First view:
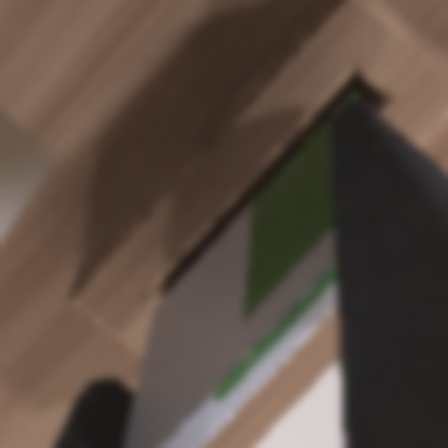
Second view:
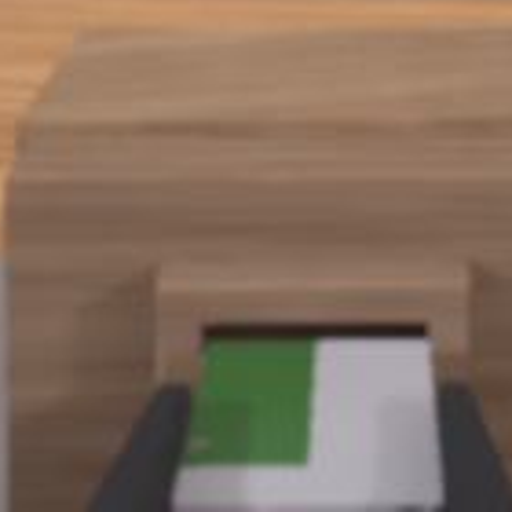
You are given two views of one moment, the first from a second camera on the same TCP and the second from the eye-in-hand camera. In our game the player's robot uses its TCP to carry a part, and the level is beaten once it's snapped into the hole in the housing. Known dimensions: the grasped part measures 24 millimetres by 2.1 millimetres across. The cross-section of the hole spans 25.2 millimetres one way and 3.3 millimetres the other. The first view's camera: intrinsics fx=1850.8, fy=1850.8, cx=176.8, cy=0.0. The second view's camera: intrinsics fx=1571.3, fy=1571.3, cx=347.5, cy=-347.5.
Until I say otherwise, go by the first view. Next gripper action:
It's lined up and straight, so slide it straight in.
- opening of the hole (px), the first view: (266, 198)
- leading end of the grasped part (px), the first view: (261, 211)
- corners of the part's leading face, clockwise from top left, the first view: (352, 93), (372, 110), (173, 325), (153, 308)
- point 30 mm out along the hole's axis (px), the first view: (259, 341)
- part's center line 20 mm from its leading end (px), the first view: (255, 303)
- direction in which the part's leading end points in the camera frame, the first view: [0.06, -0.21, 0.98]
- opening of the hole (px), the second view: (313, 341)
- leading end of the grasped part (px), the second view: (318, 349)
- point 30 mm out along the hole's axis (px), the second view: (302, 490)
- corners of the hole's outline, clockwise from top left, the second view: (198, 327), (428, 325), (428, 356), (199, 357)
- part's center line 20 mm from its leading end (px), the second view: (312, 444)
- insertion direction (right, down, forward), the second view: [0.01, -0.01, 1.00]
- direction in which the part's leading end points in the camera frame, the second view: [0.01, -0.01, 1.00]
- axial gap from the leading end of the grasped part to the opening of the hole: 2 mm
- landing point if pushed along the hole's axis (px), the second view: (318, 341)
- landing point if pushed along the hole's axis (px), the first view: (261, 203)
